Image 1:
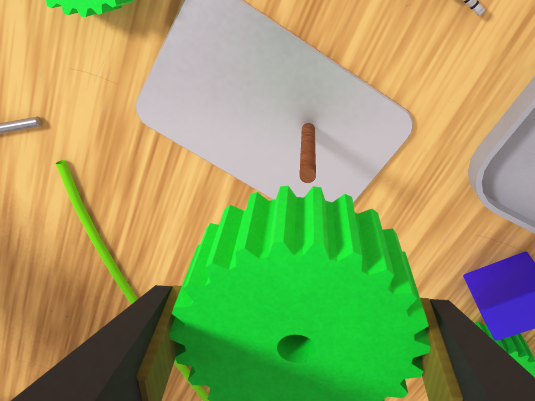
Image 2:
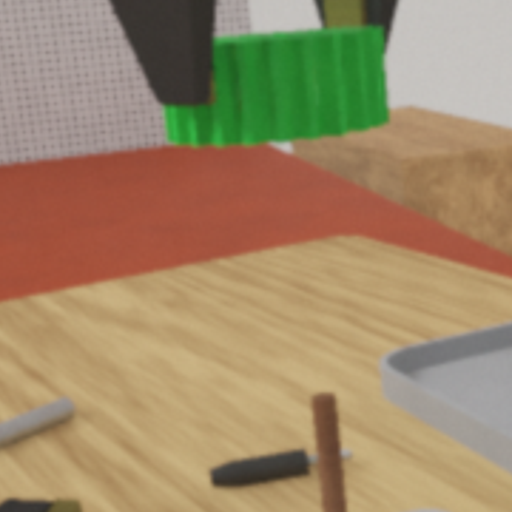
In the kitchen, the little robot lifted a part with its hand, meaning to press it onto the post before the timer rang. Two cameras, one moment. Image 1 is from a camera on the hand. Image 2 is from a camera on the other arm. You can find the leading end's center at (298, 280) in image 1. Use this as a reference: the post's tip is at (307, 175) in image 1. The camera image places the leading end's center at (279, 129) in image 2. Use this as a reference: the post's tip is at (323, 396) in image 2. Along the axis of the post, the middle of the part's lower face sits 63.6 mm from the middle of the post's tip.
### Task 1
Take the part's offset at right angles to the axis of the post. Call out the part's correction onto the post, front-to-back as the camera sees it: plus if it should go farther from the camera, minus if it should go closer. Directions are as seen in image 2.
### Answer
-1 mm
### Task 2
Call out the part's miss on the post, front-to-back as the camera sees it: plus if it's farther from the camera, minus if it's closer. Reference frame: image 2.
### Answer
+1 mm
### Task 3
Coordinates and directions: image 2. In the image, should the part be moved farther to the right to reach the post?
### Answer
Yes
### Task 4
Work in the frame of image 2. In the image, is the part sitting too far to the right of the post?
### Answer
No
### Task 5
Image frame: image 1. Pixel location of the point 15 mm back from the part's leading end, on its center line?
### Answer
(297, 326)
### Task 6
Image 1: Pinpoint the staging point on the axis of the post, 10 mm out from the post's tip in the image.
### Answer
(307, 188)
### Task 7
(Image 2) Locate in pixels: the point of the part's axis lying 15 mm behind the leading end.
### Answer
(272, 62)
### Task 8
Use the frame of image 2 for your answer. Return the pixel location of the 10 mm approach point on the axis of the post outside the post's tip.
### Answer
(319, 356)
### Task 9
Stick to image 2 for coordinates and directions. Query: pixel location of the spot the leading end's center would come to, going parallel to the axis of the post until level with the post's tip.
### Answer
(307, 397)
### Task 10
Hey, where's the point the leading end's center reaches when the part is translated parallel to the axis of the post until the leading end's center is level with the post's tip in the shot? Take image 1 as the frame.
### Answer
(302, 167)
